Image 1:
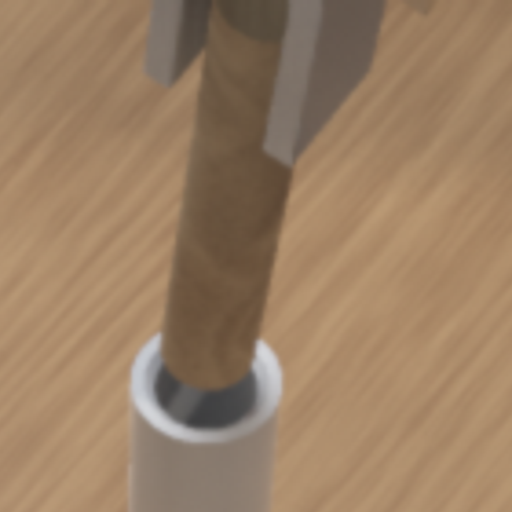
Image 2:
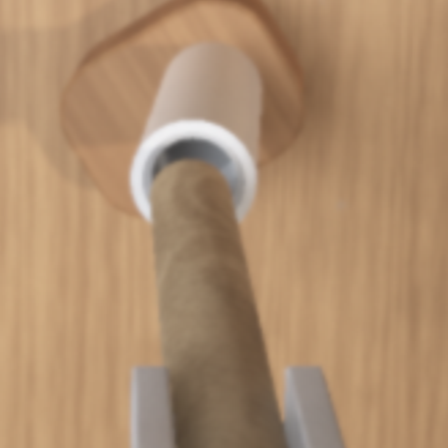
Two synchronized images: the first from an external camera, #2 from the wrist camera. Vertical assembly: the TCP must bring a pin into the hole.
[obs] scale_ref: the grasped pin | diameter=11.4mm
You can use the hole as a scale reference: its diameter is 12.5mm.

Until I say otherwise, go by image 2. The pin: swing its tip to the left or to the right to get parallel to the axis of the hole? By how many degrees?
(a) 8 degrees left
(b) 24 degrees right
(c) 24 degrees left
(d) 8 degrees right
d
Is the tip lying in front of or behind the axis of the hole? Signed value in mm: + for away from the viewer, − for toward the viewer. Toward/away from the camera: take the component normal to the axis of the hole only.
0.1
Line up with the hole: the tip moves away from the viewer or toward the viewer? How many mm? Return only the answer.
0.1 mm toward
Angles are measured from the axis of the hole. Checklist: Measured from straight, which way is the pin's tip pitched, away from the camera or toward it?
The tip is pitched 3° toward the camera.
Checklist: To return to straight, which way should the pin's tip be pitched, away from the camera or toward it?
The tip should be pitched 3° away from the camera.
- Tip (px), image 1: (207, 346)
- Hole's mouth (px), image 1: (206, 381)
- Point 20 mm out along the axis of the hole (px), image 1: (212, 276)
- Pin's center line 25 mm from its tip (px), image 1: (227, 237)
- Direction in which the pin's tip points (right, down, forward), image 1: [-0.04, 0.35, 0.94]
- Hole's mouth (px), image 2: (193, 181)
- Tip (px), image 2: (190, 197)
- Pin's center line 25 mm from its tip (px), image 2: (202, 278)
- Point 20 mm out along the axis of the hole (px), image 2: (183, 227)
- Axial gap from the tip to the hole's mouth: 7.0 mm
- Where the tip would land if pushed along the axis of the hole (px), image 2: (193, 182)
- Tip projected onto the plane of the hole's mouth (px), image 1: (205, 382)
